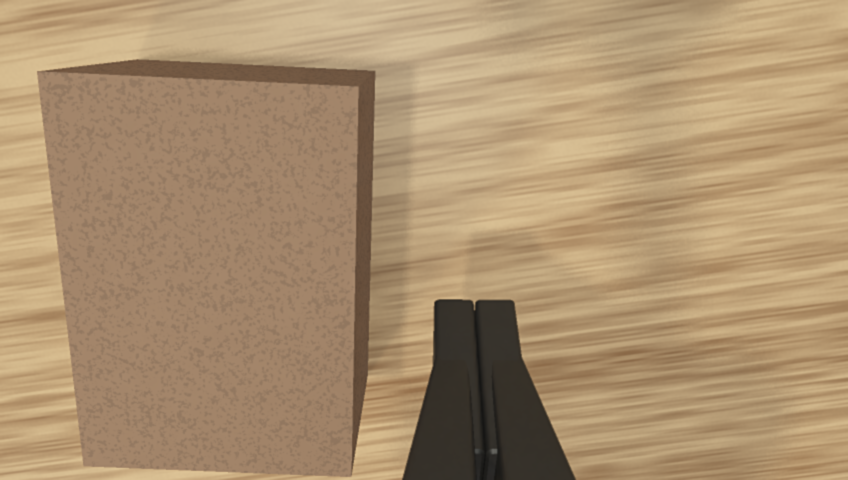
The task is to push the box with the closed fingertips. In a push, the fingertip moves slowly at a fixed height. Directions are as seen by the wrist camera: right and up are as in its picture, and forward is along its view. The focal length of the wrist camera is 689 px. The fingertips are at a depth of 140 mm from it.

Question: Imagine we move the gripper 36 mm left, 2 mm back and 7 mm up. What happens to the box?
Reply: It slides along with almost no turn.
